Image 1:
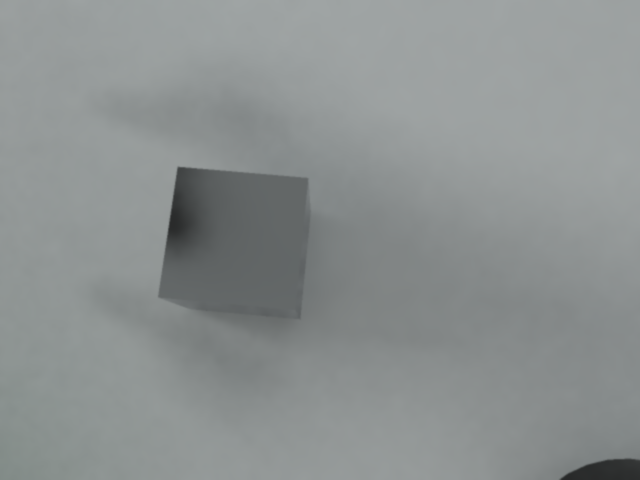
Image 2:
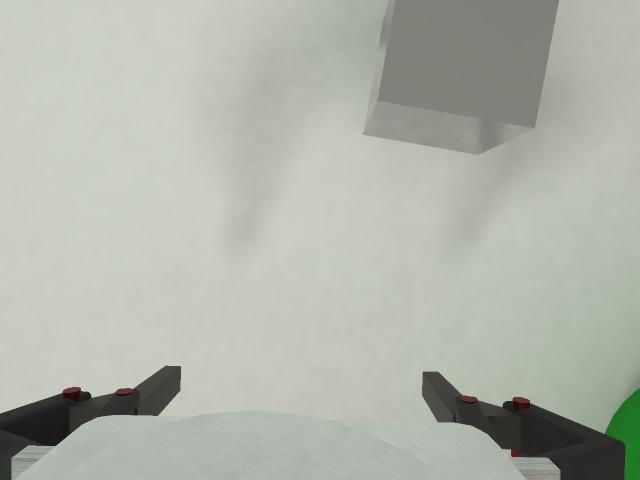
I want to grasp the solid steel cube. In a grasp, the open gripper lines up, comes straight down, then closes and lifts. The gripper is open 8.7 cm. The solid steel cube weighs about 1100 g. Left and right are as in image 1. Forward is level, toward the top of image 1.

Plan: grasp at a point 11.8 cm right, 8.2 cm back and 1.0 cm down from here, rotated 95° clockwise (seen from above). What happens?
The fingers miss it, and close on air.
